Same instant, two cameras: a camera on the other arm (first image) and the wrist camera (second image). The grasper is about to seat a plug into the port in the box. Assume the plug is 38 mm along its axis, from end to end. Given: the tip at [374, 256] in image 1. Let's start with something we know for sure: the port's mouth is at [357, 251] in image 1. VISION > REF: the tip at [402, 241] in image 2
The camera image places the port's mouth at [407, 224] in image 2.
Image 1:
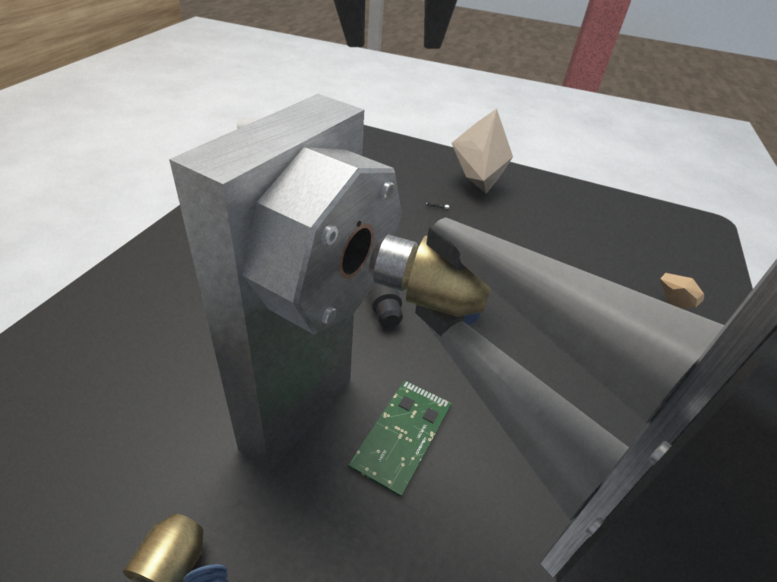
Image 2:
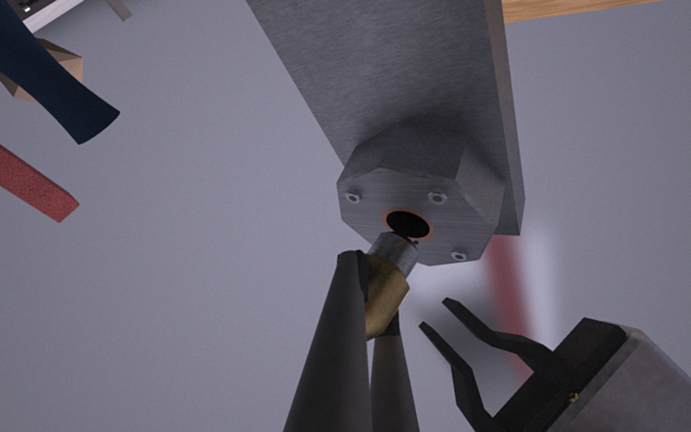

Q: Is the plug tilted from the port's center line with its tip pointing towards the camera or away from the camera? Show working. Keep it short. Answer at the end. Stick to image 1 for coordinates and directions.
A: If it were straight, the plug would be seen about 67° from end-on
It's seen about 78° from end-on
Its tail end leans 78 - 67 = 11° away from the camera, so its tip points towards the camera
Answer: towards
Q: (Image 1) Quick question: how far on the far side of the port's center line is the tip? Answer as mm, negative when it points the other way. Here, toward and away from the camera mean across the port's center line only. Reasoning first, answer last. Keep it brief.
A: Image 1: tip at [374, 256], port at [357, 251]
Image 2: tip at [402, 241], port at [407, 224]
Let g be the gap along the axis, d the offset away from image 1's camera, and s the offset downward in image 1
s ≈ -0.8 mm
In image 1 it looks 5.9 mm out along the axis: 0.9 g + 0.43 d = 5.9
In image 2 it looks 0.3 mm across the axis (right is positive): -0.97 d + 0.24 s = 0.3
Solving: g = 6.8 mm, d = -0.5 mm
Answer: -0.5
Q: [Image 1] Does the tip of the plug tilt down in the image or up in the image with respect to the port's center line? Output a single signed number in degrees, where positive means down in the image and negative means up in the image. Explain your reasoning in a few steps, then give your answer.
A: Tip at [374, 256]
30 mm back along its center line: [465, 283]
If it were straight, that would be at [458, 295]
The difference has a component of 14.9 px up in the image
At about 3.28 px/mm, that's 14.9 / 3.28 = 4.5 mm
Its tail end leans asin(4.5 / 30) = 9° that way, so its tip points down in the image
Answer: 9
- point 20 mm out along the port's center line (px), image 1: [409, 275]
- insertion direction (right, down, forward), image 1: [-0.84, -0.41, 0.34]
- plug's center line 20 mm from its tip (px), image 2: [372, 286]
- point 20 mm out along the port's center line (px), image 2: [390, 271]
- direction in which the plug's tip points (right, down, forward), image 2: [0.57, -0.74, 0.36]
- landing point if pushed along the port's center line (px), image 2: [407, 226]
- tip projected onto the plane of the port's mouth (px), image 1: [357, 248]
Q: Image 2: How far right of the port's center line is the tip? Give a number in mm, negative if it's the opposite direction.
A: 0.3
